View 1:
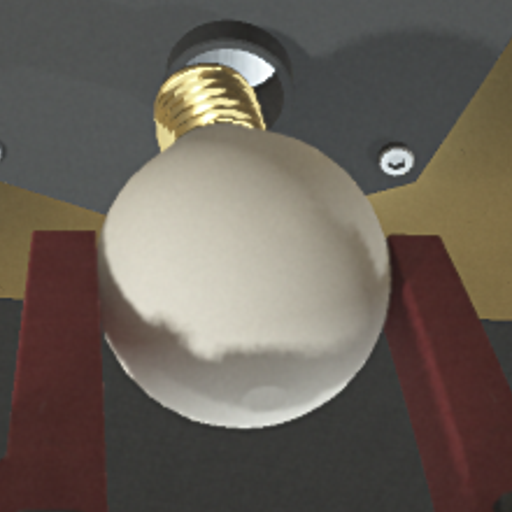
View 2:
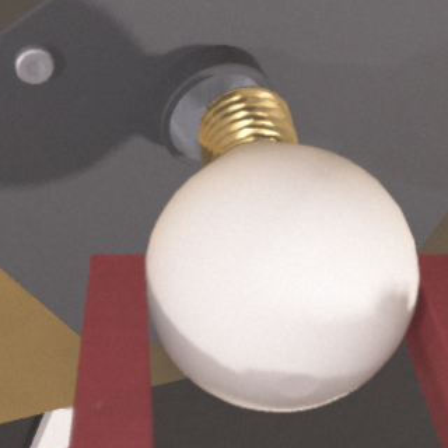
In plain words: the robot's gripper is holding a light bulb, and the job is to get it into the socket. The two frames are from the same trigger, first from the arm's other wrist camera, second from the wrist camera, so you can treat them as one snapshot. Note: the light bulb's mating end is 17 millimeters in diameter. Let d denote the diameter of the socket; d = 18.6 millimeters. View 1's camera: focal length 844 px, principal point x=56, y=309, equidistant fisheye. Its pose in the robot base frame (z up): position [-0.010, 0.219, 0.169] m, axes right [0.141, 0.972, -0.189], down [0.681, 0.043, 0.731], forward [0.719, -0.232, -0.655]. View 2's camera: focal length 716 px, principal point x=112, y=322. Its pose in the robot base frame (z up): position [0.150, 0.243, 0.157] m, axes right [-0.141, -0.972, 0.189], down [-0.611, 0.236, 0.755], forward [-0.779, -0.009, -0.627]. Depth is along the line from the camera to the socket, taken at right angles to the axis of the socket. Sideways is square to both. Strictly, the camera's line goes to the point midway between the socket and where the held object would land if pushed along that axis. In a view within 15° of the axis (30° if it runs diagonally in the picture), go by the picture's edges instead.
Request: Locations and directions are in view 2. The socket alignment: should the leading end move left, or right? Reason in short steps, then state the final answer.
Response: Leading end at x=243, y=124, socket at x=218, y=119
Gap along the axis ≈ 2.5 mm
Pushed straight in, it lands at x=239, y=117
Its miss has a component of 19.6 px right
Scale that way ≈ 5.61 px/mm
Offset = 19.6 / 5.61 = 3.5 mm
Answer: Left
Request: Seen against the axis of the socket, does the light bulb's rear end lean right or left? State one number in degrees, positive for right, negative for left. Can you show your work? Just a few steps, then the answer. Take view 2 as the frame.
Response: Leading end at x=243, y=124
50 mm back along its center line: x=286, y=334
If it were straight, that would be at x=352, y=333
The difference has a component of 58.3 px left
At about 7.44 px/mm, that's 58.3 / 7.44 = 7.8 mm
Its rear end leans asin(7.8 / 50) = 9° that way, so its leading end points right
Answer: -9
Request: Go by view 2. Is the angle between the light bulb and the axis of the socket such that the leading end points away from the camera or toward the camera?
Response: Away
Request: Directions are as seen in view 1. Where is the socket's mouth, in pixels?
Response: x=228, y=97
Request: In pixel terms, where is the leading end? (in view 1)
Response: x=204, y=102
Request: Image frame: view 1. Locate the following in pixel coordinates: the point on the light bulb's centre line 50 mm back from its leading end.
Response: x=254, y=342
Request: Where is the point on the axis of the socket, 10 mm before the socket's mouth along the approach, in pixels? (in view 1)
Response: x=226, y=131
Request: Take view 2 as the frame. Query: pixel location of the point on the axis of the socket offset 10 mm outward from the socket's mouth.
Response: x=234, y=152
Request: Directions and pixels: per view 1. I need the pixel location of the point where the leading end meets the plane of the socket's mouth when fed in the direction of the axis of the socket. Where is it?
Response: x=205, y=94
